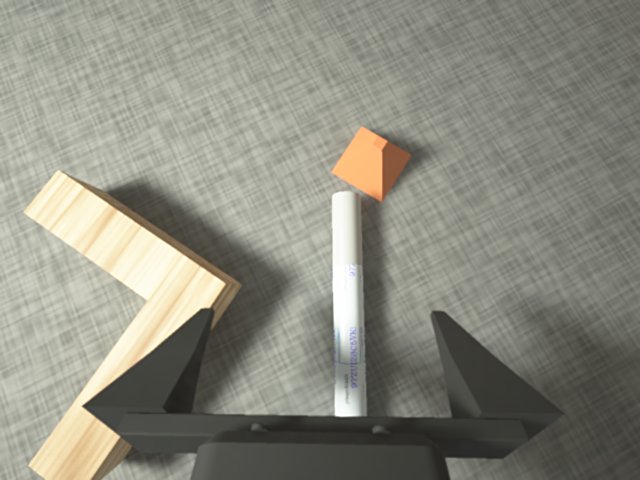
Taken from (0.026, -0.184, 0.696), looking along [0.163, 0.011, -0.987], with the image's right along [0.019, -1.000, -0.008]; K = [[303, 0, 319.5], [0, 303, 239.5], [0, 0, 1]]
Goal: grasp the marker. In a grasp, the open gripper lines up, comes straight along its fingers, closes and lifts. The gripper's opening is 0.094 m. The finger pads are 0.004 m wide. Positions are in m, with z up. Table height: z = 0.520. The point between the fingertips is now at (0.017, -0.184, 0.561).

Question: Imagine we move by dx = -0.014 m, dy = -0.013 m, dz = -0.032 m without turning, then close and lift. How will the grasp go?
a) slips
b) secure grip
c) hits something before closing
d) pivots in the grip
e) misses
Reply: b

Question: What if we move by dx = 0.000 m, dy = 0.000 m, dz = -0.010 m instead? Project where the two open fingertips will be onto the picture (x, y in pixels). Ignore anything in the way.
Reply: (221, 308) and (423, 311)

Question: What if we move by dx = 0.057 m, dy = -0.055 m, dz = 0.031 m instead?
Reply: (348, 155) and (610, 157)
